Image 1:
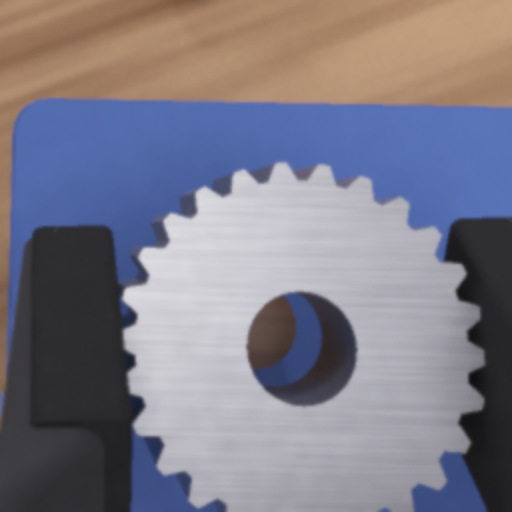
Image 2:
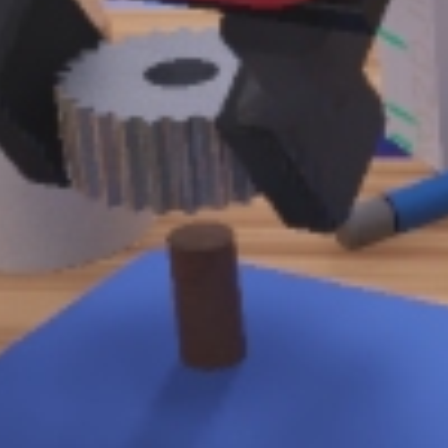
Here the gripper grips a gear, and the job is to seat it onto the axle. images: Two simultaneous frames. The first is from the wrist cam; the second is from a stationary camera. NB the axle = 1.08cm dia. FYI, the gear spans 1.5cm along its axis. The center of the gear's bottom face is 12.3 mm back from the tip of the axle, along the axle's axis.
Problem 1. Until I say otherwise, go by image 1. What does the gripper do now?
It's lined up and straight, so guide it straight on.
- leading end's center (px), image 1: [272, 335]
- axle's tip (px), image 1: [254, 325]
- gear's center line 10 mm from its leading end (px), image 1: [291, 343]
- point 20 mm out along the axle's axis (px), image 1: [289, 341]
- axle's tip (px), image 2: [200, 236]
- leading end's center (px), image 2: [191, 163]
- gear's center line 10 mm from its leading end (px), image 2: [184, 102]
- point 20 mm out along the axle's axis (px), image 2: [188, 116]
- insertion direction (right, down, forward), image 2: [0.02, 0.83, 0.56]
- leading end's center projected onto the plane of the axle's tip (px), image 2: [199, 236]
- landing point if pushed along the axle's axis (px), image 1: [252, 326]
